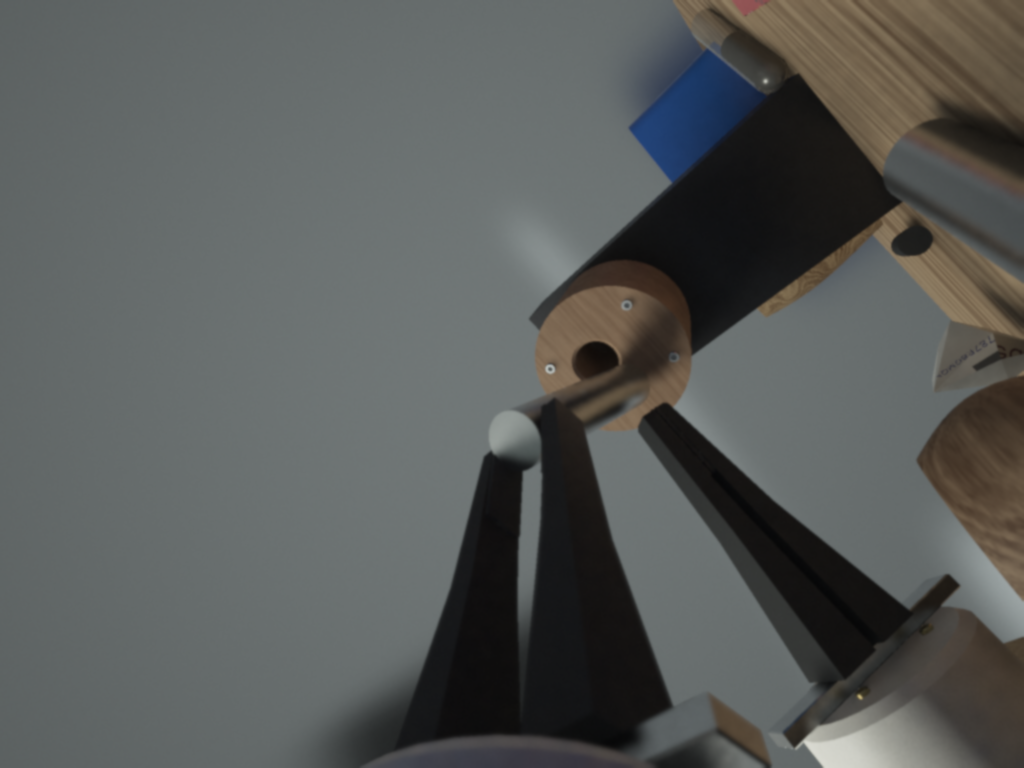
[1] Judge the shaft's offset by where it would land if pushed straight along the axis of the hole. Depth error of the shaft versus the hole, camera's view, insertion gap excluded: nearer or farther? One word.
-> farther
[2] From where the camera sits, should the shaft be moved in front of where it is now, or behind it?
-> in front
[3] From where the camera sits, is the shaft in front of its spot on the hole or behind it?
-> behind
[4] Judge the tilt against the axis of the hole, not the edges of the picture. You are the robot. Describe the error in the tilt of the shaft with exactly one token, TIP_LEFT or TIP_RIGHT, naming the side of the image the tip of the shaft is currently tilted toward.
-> TIP_RIGHT
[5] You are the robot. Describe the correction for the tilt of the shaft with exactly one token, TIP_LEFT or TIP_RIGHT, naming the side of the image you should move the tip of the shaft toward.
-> TIP_LEFT
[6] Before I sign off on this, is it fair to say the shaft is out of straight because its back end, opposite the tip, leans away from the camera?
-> No
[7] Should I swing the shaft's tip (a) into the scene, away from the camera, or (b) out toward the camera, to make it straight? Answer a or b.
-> b
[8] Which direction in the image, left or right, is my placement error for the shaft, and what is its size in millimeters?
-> Right, 17.5 mm
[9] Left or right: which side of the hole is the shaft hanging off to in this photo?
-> right
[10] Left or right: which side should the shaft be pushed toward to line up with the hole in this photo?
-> left
